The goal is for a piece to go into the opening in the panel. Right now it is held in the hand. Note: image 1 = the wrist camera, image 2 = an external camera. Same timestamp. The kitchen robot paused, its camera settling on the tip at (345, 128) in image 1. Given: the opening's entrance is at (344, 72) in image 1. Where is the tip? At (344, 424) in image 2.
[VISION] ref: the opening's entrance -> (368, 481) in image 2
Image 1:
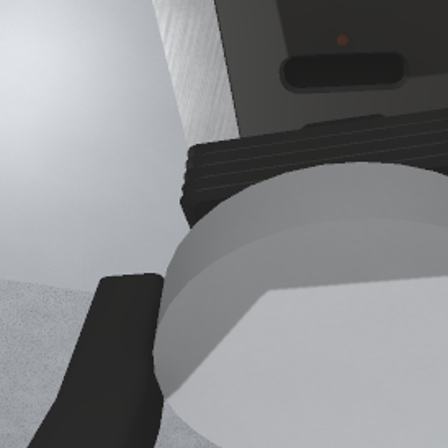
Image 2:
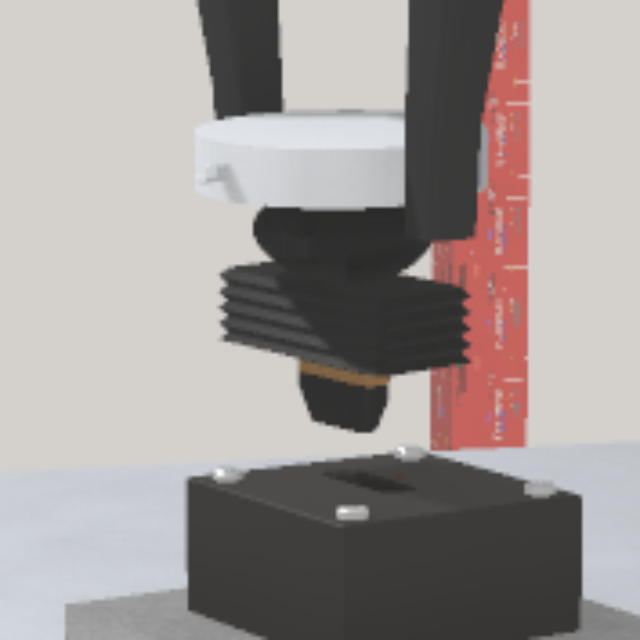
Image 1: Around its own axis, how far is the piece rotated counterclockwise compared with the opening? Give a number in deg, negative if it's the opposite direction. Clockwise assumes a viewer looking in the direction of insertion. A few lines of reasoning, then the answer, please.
Across its tip, its midline runs from (301, 135) to (388, 122)
Matched to the opening, that would run from (300, 131) to (388, 126)
So it's rolled about 6° counterclockwise
=> 6
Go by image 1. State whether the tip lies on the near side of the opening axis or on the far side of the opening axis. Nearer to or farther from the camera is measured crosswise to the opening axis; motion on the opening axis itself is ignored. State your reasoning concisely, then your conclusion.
Image 1: tip at (345, 128), opening at (344, 72)
Image 2: tip at (344, 424), opening at (368, 481)
Let g be the gap along the axis, d the offset away from image 1's camera, and s the offset to the right in image 1
s ≈ -0.2 mm
In image 1 it looks 9.8 mm out along the axis: 0.5 g + 0.87 d = 9.8
In image 2 it looks 10.2 mm out along the axis: 0.98 g - 0.1 d - 0.16 s = 10.2
Solving: g = 10.9 mm, d = 5.0 mm
=> far side
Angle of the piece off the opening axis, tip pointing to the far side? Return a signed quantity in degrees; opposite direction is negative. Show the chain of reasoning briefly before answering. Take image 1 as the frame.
Tip at (345, 128)
50 mm back along its center line: (359, 341)
If it were straight, that would be at (350, 334)
The difference has a component of 7.5 px to the far side
At about 4.91 px/mm, that's 7.5 / 4.91 = 1.5 mm
Its rear end leans asin(1.5 / 50) = 2° that way, so its tip points to the near side
=> -2
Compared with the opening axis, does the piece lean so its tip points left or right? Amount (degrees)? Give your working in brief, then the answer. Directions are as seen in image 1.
Tip at (345, 128)
50 mm back along its center line: (359, 341)
If it were straight, that would be at (350, 334)
The difference has a component of 9.2 px right
At about 7.32 px/mm, that's 9.2 / 7.32 = 1.3 mm
Its rear end leans asin(1.3 / 50) = 1° that way, so its tip points left
=> left, 1°
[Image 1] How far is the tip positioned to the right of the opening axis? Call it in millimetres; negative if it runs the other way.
-0.2
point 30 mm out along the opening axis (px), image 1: (347, 169)
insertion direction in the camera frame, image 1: [-0.09, -0.68, 0.73]
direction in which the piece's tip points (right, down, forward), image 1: [-0.12, -0.70, 0.70]
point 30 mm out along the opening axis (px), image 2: (369, 318)
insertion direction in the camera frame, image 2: [0.00, 0.99, 0.12]
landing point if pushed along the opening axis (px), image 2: (343, 483)
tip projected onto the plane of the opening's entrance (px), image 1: (344, 96)
